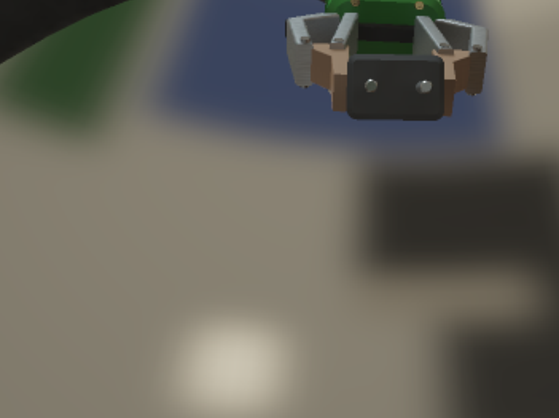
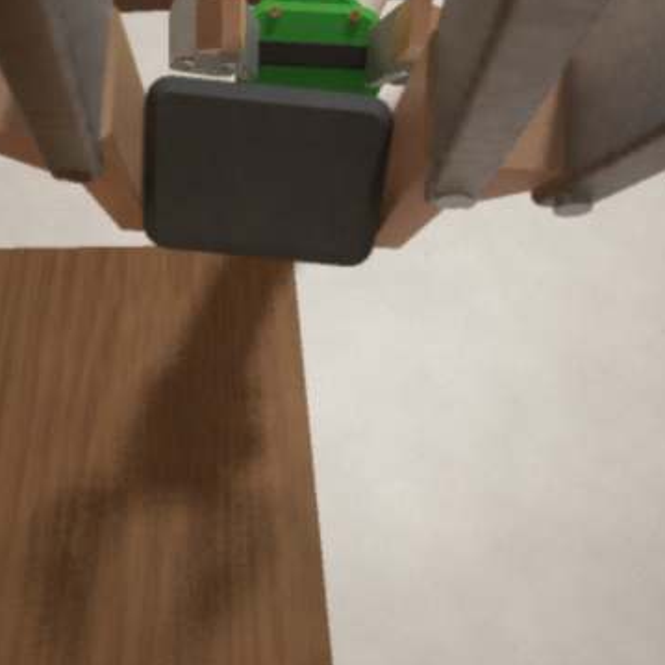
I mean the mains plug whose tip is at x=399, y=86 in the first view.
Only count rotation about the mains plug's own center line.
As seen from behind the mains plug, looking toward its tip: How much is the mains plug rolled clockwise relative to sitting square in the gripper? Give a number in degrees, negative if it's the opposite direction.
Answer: 2
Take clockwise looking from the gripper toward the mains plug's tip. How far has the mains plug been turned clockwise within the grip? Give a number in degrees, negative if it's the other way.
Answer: 2
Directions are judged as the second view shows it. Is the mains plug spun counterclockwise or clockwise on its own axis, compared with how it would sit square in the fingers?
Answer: clockwise
